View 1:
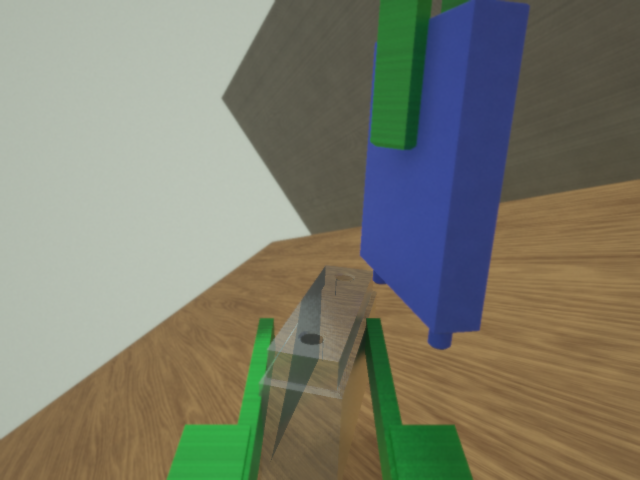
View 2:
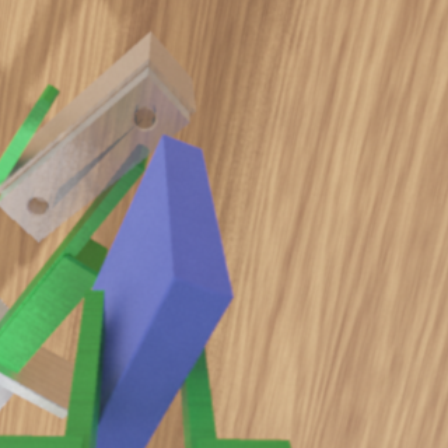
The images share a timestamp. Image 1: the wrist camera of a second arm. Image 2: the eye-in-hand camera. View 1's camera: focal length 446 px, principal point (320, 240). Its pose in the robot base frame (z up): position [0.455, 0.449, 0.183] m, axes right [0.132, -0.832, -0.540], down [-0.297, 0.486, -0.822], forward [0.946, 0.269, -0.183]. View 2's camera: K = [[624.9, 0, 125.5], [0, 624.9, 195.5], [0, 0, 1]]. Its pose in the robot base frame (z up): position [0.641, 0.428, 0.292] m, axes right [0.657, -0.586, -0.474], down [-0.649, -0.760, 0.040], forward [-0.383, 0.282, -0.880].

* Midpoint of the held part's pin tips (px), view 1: (405, 308)
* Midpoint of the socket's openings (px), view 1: (330, 302)
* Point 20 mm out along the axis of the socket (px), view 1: (333, 237)
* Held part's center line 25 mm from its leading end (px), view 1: (414, 223)
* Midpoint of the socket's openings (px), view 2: (89, 164)
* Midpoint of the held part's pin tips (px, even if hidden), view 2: (142, 215)
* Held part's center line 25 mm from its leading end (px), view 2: (141, 261)
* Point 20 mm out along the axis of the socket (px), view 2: (80, 198)
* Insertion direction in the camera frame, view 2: [0.05, -0.47, 0.88]
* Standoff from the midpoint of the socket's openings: 0.9 mm
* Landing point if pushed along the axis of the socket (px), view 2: (142, 213)
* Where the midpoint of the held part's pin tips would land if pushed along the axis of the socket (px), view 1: (405, 311)
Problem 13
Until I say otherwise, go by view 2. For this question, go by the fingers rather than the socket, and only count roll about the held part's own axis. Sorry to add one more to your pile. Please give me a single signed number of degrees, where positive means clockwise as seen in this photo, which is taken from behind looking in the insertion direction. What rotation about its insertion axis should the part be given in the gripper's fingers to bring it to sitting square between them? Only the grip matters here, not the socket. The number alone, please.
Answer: -22.1
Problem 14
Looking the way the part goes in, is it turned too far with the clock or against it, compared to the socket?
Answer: Against it
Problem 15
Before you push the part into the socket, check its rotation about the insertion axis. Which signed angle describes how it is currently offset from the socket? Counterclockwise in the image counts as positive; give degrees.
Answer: +26.2°
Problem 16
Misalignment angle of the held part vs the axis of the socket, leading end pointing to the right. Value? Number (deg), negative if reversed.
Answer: -1.3
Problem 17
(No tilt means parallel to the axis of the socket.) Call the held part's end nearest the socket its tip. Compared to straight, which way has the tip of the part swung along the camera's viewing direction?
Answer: Away from the camera
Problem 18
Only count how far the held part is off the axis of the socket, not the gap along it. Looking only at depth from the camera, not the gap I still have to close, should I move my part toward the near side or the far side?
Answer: Toward the near side.
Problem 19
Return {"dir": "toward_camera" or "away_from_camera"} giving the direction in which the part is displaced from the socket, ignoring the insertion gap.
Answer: {"dir": "away_from_camera"}
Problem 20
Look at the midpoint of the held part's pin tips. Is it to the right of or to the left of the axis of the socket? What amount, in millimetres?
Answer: Right, 17.0 mm
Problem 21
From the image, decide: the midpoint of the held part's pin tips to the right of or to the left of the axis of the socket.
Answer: Right
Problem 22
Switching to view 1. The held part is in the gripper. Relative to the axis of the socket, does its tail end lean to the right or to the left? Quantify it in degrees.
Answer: Right, 0.3 deg
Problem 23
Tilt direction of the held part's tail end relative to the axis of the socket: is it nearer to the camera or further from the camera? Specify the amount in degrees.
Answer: Further, 2.0 deg
